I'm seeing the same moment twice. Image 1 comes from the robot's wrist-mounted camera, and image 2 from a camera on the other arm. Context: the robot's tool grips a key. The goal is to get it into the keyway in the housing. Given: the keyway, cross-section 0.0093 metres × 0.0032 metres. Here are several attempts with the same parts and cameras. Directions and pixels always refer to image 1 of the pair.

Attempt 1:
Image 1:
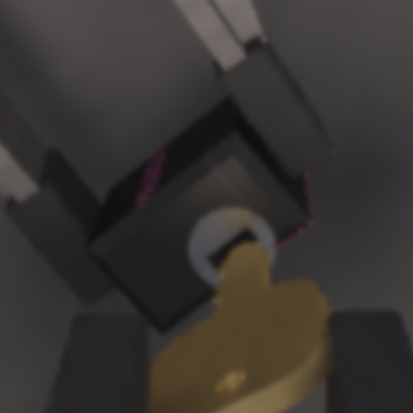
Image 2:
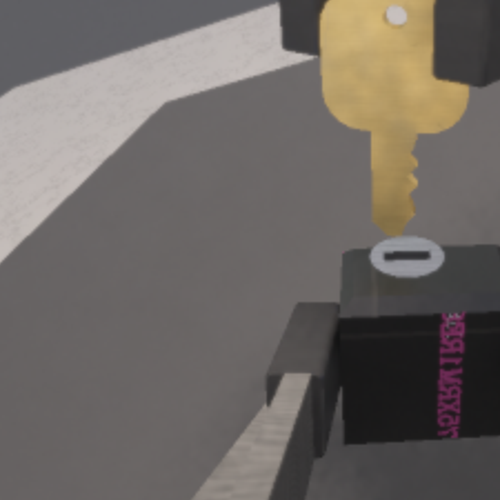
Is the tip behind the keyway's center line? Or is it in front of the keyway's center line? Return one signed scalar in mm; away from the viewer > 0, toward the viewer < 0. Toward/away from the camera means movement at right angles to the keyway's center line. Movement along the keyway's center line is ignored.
-2
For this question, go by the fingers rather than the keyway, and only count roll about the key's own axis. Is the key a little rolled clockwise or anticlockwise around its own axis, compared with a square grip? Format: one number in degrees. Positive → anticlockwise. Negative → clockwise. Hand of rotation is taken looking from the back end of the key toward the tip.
28
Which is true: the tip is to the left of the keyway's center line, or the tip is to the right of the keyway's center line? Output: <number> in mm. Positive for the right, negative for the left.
2
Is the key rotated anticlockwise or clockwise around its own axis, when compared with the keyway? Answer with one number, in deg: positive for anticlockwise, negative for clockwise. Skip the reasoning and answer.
-11
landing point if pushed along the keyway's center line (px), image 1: (242, 240)
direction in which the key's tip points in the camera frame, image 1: [0.02, -0.20, 0.98]

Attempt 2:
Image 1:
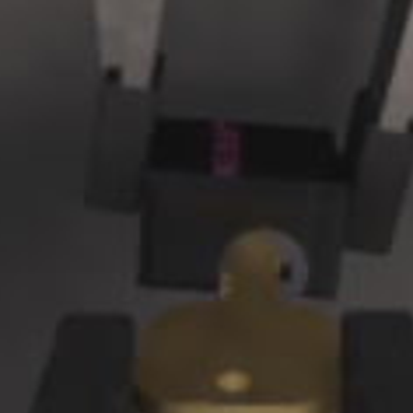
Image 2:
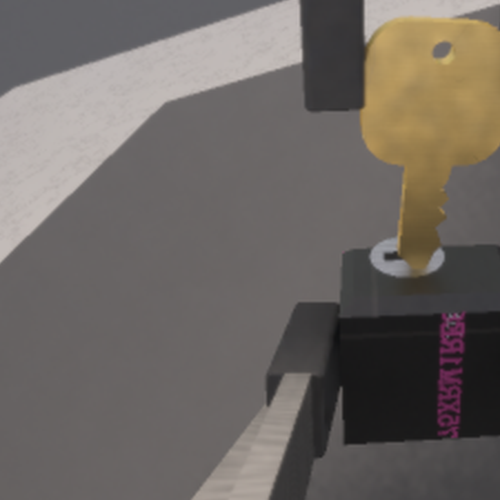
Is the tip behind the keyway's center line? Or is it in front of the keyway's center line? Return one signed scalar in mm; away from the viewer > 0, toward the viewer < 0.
-4
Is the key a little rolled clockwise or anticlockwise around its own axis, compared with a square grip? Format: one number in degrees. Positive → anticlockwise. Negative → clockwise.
0
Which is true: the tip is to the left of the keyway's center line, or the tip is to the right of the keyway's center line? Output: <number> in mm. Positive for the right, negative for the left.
-1
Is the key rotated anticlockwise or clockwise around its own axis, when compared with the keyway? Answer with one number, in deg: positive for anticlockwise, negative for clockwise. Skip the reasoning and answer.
5
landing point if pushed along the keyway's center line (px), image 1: (253, 249)
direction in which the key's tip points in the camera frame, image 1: [0.07, -0.22, 0.97]

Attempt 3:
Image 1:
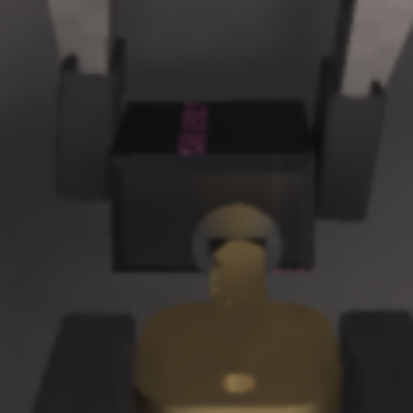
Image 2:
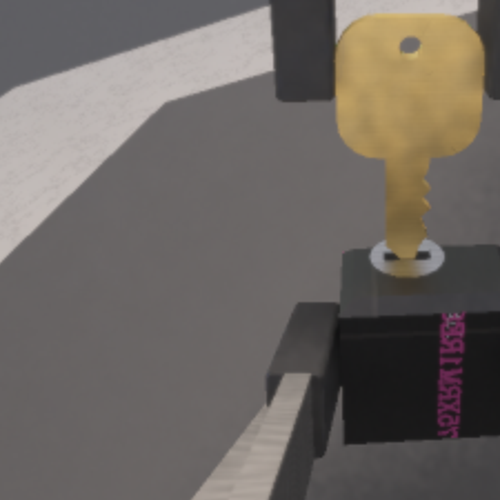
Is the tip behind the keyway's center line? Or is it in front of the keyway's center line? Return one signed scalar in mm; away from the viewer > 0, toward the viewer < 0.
0
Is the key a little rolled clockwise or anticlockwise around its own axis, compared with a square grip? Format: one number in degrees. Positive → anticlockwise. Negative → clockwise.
0
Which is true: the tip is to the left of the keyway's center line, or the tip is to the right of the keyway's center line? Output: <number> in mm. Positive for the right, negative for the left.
0
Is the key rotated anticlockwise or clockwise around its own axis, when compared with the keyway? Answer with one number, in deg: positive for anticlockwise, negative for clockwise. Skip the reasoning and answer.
0
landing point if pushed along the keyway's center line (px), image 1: (236, 246)
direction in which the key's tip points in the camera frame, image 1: [0.00, -0.23, 0.97]
